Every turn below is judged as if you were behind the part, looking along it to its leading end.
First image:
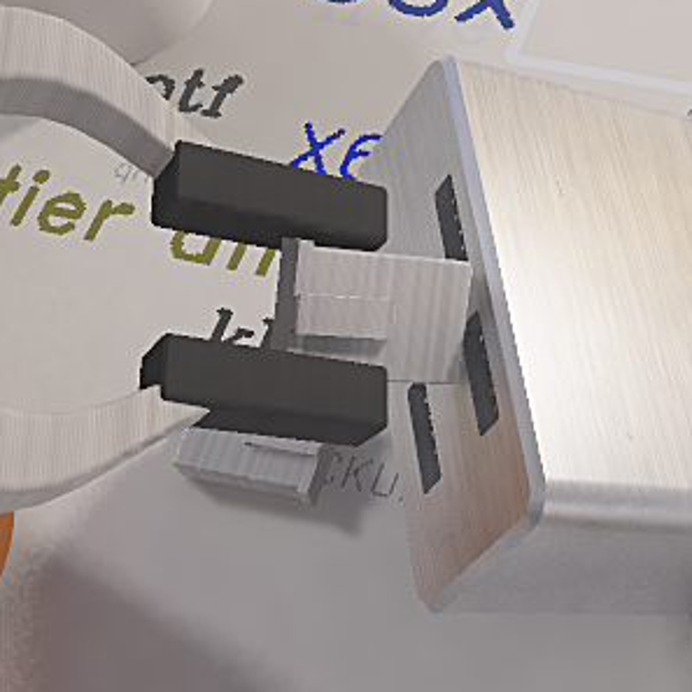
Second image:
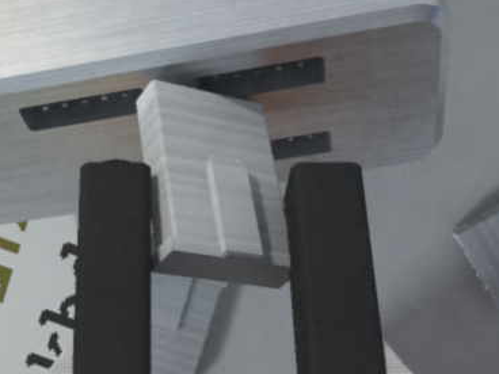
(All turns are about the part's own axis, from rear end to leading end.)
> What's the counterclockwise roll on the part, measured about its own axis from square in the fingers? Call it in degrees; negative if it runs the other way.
-26.5
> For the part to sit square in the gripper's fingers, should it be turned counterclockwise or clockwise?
Counterclockwise
